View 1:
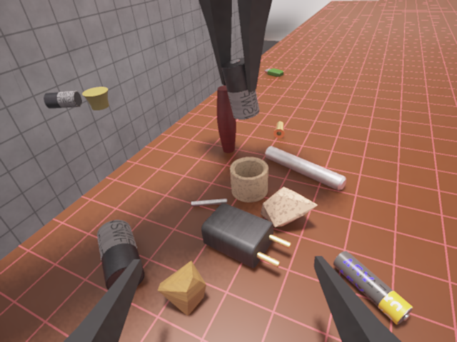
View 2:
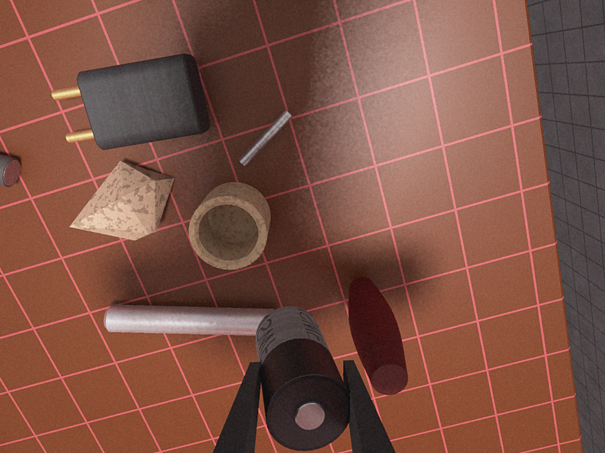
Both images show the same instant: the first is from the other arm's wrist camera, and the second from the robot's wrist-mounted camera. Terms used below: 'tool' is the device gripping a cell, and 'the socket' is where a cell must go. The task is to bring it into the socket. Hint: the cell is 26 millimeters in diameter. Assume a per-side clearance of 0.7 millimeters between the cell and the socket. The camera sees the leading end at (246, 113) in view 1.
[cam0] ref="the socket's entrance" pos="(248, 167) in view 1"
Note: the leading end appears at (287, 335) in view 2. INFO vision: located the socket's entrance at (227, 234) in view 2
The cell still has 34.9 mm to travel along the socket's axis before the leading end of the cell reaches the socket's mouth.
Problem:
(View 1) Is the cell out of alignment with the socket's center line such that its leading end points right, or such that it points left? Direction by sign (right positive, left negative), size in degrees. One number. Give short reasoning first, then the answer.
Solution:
Leading end at (246, 113)
50 mm back along its center line: (235, 62)
If it were straight, that would be at (245, 61)
The difference has a component of 9.8 px left
At about 1.14 px/mm, that's 9.8 / 1.14 = 8.6 mm
Its tail end leans asin(8.6 / 50) = 10° that way, so its leading end points right
So: 10
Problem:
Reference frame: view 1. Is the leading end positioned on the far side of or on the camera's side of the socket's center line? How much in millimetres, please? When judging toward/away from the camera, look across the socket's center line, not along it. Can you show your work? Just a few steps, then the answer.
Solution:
View 1: leading end at (246, 113), socket at (248, 167)
View 2: leading end at (287, 335), socket at (227, 234)
Let g be the gap along the axis, d the offset away from view 1's camera, and s the offset to the right in view 1
s ≈ -0.5 mm
In view 1 it looks 52.7 mm out along the axis: 0.81 g + 0.59 d = 52.7
In view 2 it looks 38.1 mm across the axis (right is positive): 0.91 d - 0.42 s = 38.1
Solving: g = 34.7 mm, d = 41.6 mm
So: 41.6 mm to the far side
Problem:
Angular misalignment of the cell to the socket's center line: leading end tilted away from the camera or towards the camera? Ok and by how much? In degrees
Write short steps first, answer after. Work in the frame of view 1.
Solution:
If it were straight, the cell would be seen about 64° from end-on
It's seen about 66° from end-on
Its tail end leans 66 - 64 = 2° away from the camera, so its leading end points towards the camera
So: 2° towards
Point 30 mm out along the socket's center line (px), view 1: (248, 139)
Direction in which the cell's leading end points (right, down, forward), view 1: [0.24, 0.80, 0.55]
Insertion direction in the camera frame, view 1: [0.07, 0.80, 0.60]
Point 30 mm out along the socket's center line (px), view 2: (216, 260)
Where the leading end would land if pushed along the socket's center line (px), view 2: (289, 295)
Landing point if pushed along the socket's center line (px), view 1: (247, 144)
